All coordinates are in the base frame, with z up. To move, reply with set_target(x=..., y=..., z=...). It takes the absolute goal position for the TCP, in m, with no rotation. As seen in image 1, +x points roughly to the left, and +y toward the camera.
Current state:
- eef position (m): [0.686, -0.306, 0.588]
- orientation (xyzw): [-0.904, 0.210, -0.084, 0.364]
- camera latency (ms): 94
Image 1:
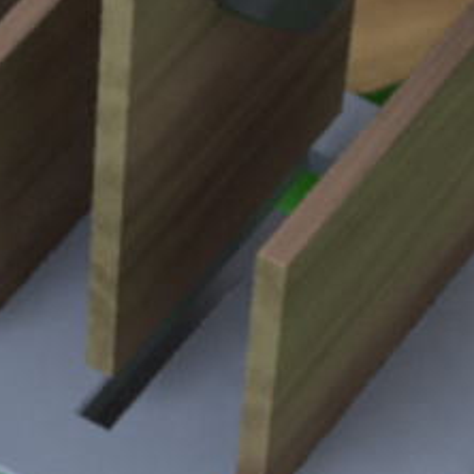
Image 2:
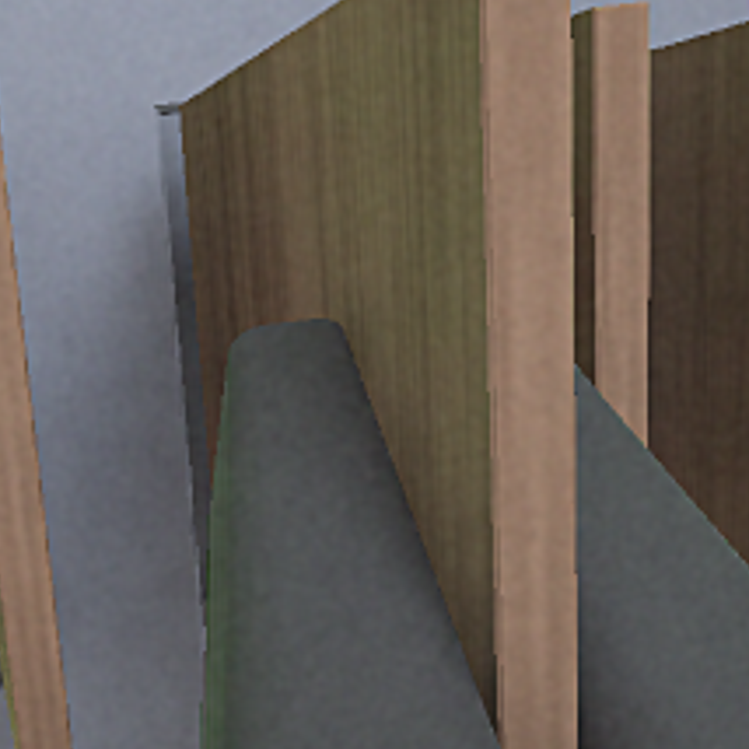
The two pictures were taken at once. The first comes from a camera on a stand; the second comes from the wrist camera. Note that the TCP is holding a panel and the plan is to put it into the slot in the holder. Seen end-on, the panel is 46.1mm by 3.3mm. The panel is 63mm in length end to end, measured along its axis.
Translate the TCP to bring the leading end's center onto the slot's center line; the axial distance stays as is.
set_target(x=0.686, y=-0.306, z=0.588)
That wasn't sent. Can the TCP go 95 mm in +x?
set_target(x=0.781, y=-0.306, z=0.588)
